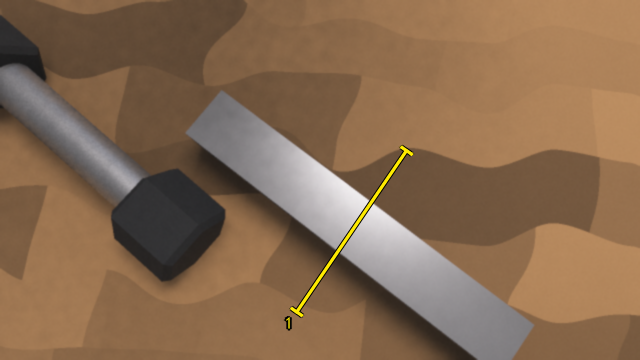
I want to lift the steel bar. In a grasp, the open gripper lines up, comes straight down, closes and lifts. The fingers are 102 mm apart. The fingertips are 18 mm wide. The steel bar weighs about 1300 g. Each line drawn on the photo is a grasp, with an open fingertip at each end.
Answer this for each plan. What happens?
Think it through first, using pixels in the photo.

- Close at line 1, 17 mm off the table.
Open fingertips: (296, 312) and (406, 150)
Way in: clear.
The fingers overlap it by 12 mm from their tips.
Width at the pads: 29 mm
Once gripped, the pads press on it head-on.
Weight: about 1300 g
Center of mass: (351, 227), 2 mm horizontally from the middle of where it's gripped
The pads can hold that.
Answer: It's held firmly, and lifts cleanly.
